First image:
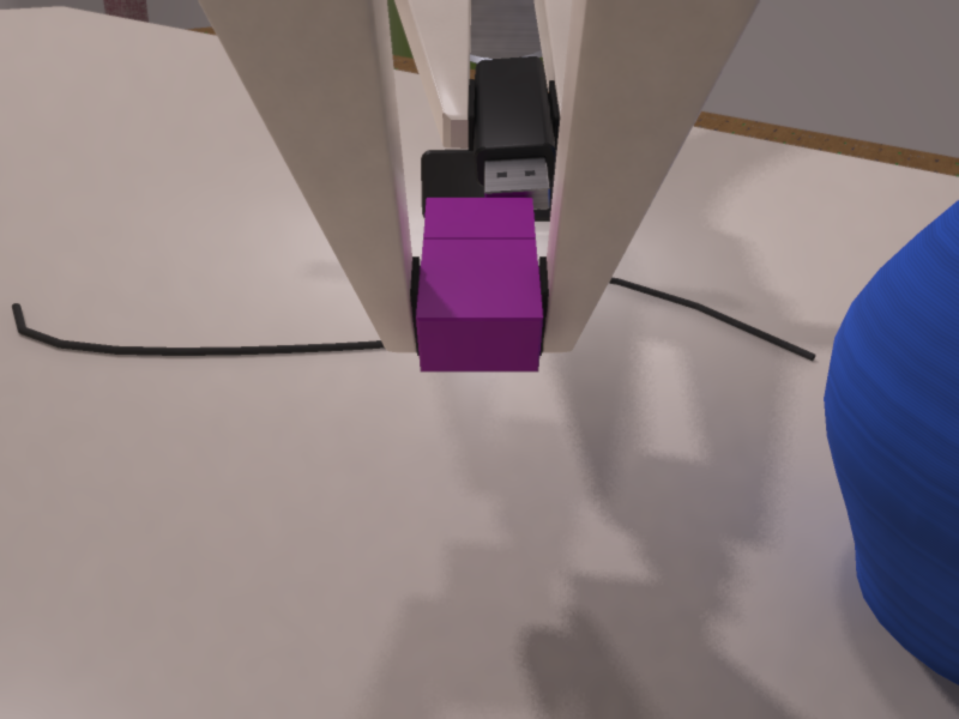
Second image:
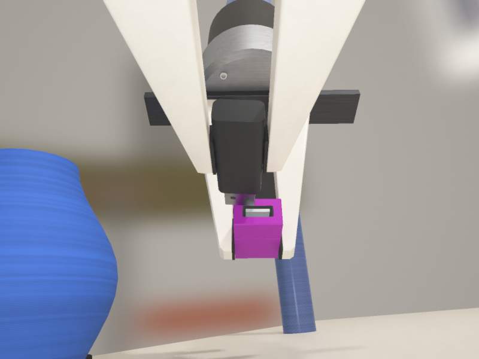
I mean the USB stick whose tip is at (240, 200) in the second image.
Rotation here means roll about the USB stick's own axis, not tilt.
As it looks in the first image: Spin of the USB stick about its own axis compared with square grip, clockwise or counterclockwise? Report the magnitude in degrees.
counterclockwise, 4.8°
